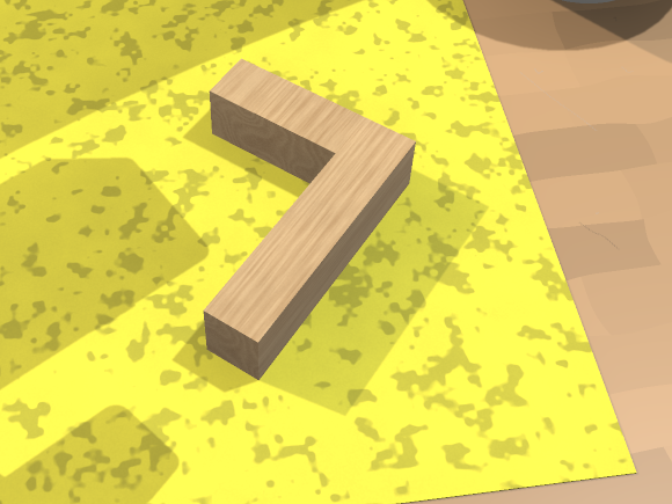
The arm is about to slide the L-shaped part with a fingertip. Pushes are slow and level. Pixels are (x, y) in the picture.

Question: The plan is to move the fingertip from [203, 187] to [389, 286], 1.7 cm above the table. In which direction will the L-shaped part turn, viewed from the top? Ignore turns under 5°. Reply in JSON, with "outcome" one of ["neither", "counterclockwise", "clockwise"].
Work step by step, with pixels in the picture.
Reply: In the picture, it goes mostly right.
The center of mass is at [304, 197]. Projected to the push's height, it's at [304, 190].
The push's line passes below the center of mass.
Pushing right, below the center of mass, turns it counterclockwise.
Answer: {"outcome": "counterclockwise"}
